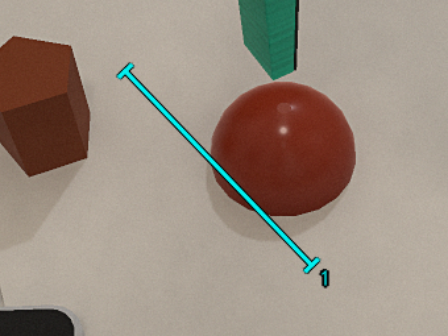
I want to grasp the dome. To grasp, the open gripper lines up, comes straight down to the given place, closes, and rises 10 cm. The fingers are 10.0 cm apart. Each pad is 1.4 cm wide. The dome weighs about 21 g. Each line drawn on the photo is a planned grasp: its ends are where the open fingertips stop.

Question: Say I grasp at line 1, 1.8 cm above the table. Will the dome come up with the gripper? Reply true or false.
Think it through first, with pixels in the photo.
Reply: Open fingertips: (125, 71) and (311, 265)
Way in: clear.
Between the pads: nothing. They close 0.3 cm to the side of it.
Answer: false
